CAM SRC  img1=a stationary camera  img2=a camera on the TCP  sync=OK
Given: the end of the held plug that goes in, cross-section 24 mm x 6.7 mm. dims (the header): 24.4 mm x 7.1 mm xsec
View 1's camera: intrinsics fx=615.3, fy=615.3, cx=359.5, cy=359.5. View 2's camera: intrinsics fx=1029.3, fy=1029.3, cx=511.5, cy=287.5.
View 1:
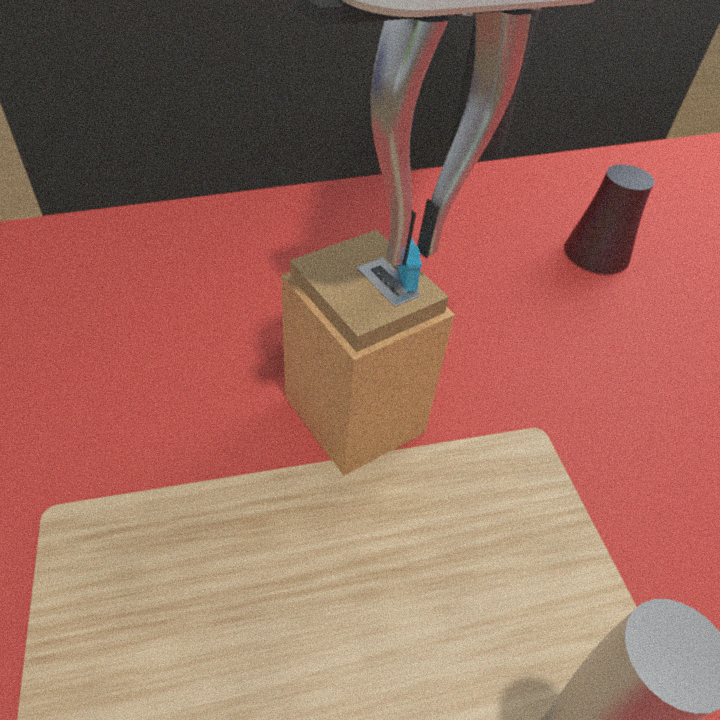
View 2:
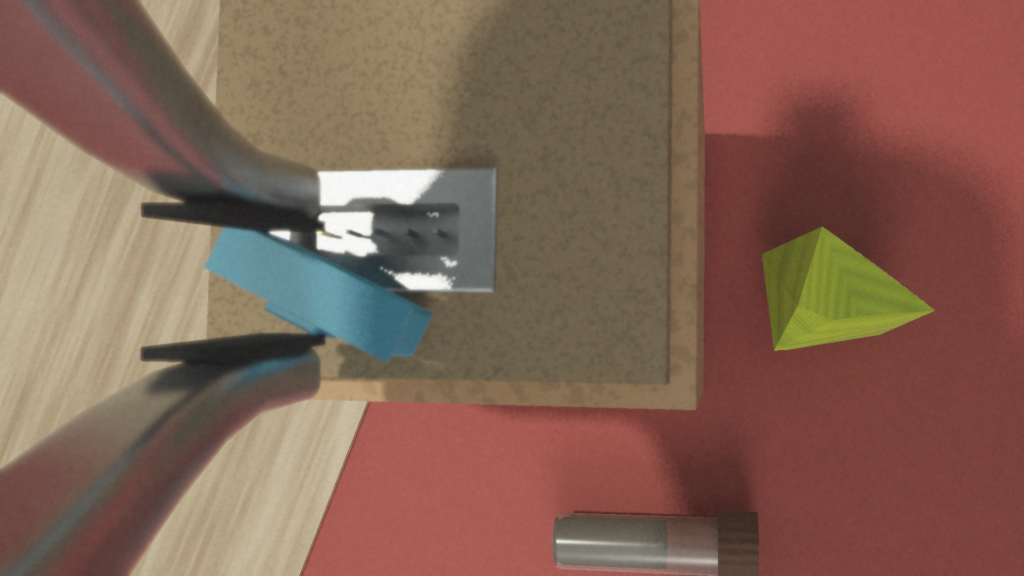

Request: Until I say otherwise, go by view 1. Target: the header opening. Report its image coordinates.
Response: [388, 280]
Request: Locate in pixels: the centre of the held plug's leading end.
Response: [406, 276]
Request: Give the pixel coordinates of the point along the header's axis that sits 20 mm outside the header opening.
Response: [392, 249]
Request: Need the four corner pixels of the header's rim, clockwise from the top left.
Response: [369, 269], [380, 264], [408, 291], [396, 296]
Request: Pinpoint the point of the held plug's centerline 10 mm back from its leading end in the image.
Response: [408, 260]
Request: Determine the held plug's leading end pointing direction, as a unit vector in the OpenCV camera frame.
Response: [-0.03, 0.71, 0.71]
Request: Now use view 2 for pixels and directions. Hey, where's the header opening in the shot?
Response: [372, 229]
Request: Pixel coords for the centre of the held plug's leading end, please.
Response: [346, 296]
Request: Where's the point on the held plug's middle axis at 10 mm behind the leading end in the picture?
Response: [323, 291]
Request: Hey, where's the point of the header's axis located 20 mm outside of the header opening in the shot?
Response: [318, 207]
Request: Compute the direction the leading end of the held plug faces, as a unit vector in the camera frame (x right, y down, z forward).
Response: [0.13, 0.07, 0.99]
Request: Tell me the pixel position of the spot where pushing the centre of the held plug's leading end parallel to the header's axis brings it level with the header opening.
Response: [348, 296]
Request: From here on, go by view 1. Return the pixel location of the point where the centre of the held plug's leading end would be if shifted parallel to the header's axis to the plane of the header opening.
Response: [406, 278]
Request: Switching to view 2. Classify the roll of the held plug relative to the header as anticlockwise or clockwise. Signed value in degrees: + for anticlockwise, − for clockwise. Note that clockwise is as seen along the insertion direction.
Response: -26
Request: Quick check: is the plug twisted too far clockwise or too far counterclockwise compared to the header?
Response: clockwise
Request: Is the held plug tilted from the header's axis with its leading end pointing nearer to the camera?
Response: no
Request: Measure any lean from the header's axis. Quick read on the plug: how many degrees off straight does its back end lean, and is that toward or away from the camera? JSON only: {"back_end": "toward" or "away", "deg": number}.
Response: {"back_end": "toward", "deg": 4}
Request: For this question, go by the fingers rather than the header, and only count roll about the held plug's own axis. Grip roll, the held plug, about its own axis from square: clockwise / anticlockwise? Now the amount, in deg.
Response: 26° clockwise
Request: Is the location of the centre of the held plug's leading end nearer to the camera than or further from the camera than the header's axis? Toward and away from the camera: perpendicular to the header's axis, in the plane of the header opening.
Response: further
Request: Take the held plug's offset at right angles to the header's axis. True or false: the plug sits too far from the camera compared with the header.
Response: True
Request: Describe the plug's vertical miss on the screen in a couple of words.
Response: Too far down
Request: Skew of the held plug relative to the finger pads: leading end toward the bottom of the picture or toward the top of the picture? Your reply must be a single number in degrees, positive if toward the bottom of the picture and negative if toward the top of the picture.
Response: 4
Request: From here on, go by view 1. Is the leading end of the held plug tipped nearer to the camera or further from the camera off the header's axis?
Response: nearer
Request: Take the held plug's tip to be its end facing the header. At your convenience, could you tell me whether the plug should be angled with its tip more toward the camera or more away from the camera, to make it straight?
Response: Away
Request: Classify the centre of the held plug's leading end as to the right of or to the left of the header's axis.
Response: right
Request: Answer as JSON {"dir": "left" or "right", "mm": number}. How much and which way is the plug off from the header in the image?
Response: {"dir": "right", "mm": 9.1}
